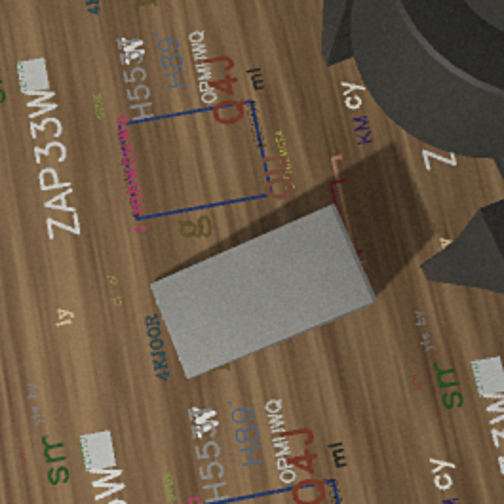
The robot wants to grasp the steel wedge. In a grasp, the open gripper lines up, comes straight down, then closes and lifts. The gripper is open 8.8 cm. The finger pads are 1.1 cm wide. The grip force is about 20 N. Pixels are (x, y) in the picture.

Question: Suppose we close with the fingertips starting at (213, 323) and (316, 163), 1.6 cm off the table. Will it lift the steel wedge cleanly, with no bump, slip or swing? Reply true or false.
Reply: false
